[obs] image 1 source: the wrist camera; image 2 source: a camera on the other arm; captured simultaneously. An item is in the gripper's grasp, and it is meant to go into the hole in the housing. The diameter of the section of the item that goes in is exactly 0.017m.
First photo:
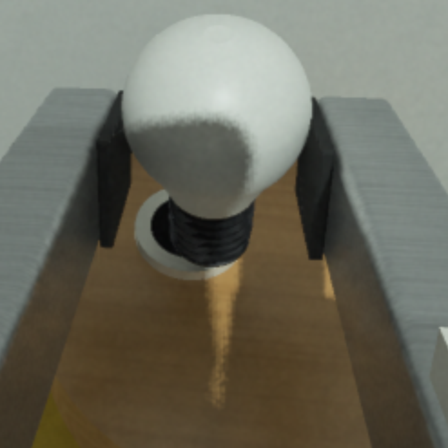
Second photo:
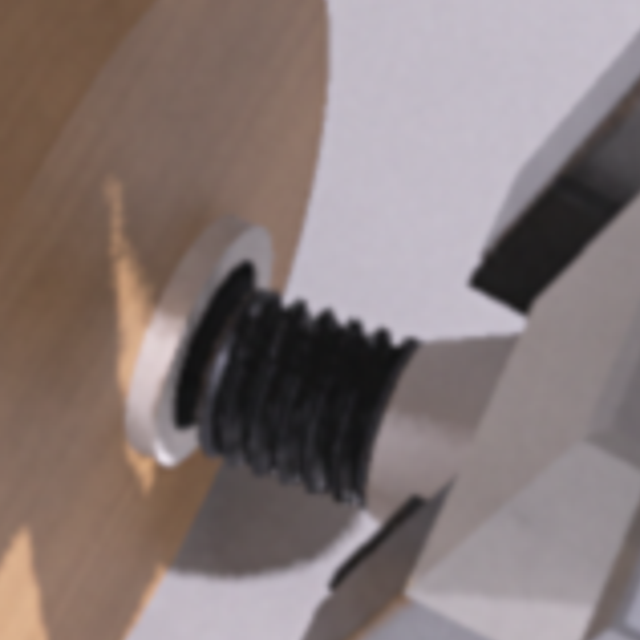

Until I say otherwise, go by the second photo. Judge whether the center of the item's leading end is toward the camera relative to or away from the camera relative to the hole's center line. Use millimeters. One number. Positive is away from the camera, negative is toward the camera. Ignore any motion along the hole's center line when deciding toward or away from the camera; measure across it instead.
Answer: -6.7

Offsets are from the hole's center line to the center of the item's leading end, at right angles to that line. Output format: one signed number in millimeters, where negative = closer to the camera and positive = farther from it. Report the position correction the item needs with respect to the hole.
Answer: 6.7

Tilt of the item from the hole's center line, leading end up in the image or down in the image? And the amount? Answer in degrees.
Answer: Down, 3.8°

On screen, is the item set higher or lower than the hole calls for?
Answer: lower
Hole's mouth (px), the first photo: (190, 225)
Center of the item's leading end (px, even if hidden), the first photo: (210, 235)
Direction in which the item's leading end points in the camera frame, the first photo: [0.04, 0.70, 0.71]
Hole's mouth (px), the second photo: (215, 346)
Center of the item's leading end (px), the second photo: (231, 371)
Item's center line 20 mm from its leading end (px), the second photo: (434, 439)
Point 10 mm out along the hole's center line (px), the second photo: (310, 385)
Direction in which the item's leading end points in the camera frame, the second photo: [-0.92, -0.31, 0.24]
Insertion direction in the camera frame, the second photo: [-0.90, -0.37, 0.22]
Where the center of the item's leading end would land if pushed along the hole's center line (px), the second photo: (189, 354)
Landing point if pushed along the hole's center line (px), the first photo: (208, 247)

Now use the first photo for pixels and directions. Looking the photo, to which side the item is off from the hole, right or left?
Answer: Right

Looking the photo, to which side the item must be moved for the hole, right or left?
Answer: Left
